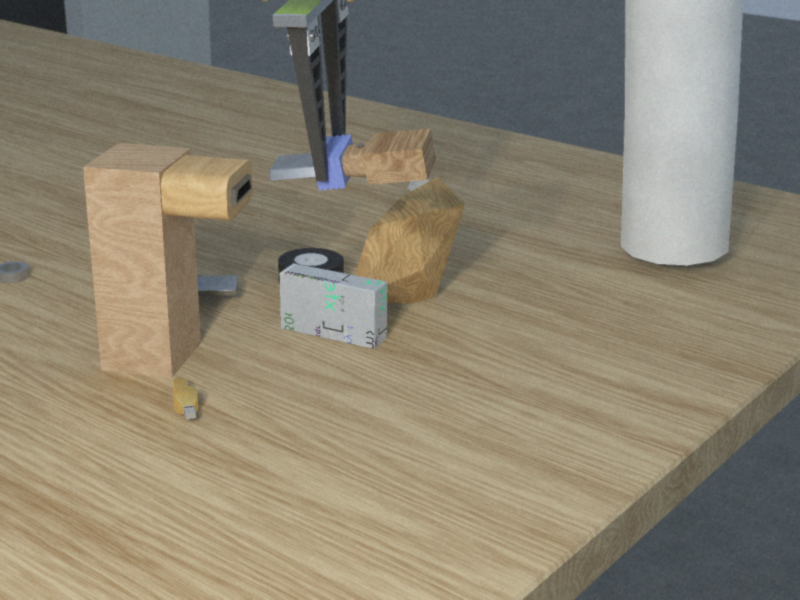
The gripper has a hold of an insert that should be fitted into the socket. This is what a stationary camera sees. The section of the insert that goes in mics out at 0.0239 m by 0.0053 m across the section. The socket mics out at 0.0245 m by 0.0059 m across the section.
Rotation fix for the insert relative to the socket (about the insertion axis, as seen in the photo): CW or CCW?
CW
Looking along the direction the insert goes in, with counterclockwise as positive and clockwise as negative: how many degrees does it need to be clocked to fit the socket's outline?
-8°
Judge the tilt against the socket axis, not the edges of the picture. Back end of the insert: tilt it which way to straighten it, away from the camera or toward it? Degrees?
Away from the camera, 4°
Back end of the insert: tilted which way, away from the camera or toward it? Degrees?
Toward the camera, 4°
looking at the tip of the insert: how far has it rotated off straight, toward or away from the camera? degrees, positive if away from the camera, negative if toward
+4°
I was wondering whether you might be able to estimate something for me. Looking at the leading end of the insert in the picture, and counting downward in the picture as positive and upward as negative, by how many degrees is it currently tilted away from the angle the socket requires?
+9°
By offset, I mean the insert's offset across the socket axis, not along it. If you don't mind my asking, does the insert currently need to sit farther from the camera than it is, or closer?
farther
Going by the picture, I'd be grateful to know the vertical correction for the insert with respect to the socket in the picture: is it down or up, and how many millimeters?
Down, 13.3 mm
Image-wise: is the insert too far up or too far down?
Too far up
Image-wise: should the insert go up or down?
Down
